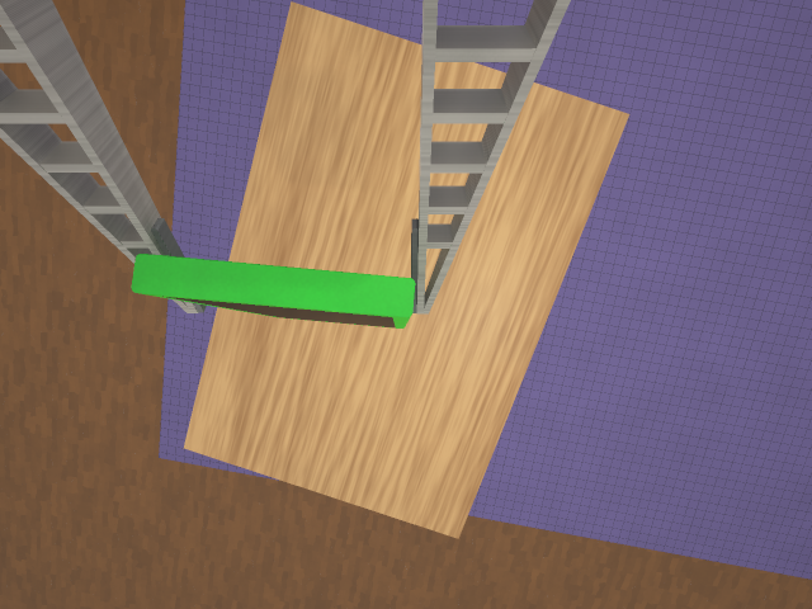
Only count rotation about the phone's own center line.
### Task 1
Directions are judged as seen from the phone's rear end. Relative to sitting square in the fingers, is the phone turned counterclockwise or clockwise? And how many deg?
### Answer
Clockwise, 5°

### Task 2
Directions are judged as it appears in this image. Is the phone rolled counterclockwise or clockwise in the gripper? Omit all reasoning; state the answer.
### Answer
Clockwise
